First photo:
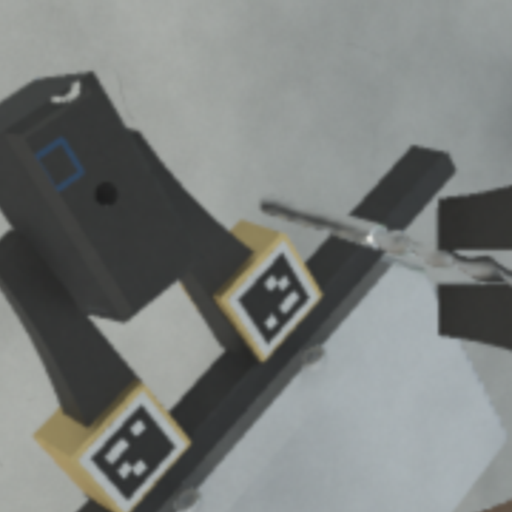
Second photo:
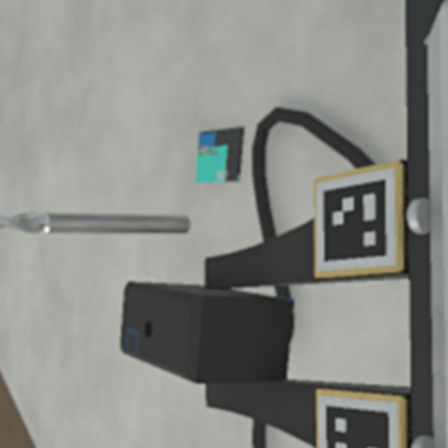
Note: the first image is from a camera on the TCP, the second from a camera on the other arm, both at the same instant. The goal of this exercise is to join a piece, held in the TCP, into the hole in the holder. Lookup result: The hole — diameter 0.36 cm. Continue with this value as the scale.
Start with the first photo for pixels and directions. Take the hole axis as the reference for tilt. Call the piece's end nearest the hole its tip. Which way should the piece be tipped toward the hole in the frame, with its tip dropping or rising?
dropping
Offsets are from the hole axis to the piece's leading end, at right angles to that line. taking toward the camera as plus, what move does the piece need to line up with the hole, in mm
+26.4 mm
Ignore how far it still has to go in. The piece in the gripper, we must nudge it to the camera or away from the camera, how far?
To the camera, 26.4 mm.
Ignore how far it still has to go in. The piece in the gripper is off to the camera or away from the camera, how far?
Away from the camera, 26.4 mm.
